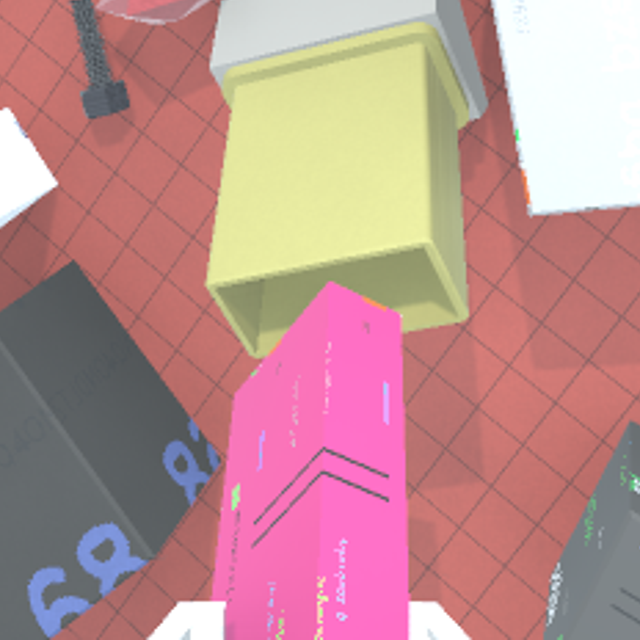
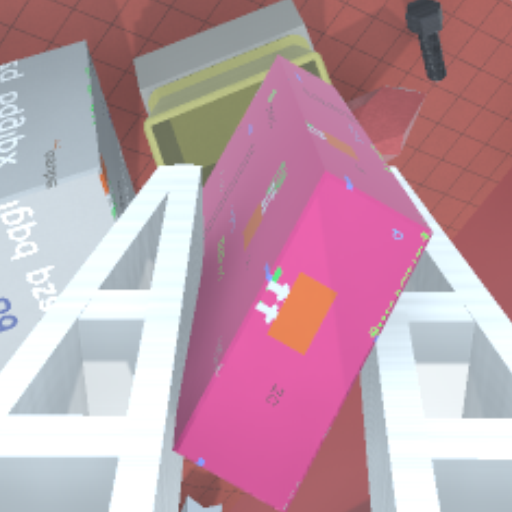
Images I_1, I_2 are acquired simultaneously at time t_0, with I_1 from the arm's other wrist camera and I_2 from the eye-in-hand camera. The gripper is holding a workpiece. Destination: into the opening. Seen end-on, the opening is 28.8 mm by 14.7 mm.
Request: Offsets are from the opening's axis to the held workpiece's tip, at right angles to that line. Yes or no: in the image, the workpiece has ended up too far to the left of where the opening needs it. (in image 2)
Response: No

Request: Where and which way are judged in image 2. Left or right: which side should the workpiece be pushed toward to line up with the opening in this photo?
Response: left

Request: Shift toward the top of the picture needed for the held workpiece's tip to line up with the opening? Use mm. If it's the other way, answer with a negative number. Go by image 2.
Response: 0

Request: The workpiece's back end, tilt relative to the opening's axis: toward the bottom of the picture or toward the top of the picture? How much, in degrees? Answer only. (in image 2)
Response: Down, 5.7°

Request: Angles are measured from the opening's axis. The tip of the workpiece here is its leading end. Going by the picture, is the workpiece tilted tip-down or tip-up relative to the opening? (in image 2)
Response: tip-up

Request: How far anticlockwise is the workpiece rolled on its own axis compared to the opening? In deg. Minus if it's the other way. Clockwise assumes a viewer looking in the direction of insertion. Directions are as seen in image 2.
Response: 39.3

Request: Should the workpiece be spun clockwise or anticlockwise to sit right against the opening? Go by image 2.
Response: clockwise

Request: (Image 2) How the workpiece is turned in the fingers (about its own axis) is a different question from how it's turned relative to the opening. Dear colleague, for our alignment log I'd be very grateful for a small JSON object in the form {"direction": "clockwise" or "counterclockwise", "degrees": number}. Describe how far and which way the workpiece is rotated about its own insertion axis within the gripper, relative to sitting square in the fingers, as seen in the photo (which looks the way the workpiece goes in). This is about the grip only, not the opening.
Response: {"direction": "clockwise", "degrees": 29.4}

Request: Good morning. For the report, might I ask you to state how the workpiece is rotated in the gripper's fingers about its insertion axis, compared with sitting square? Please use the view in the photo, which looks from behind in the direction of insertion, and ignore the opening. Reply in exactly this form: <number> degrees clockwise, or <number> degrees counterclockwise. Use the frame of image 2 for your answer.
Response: 29.4 degrees clockwise
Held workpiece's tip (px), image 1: [315, 353]
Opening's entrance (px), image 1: [336, 303]
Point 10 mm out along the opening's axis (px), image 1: [333, 371]
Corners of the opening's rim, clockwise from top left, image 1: [214, 288], [424, 246], [459, 318], [256, 354]
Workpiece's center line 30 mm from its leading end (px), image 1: [304, 588]
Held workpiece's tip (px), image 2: [267, 139]
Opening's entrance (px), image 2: [249, 135]
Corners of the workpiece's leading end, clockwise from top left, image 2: [277, 54], [334, 86], [256, 227], [199, 194]
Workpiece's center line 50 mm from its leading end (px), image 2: [292, 269]
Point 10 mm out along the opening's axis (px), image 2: [252, 144]
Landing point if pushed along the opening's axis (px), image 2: [264, 133]
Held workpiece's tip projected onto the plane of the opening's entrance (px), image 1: [318, 303]

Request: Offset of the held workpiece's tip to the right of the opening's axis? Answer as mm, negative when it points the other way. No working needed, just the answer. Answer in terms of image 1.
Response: -2

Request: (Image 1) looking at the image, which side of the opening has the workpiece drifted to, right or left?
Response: left
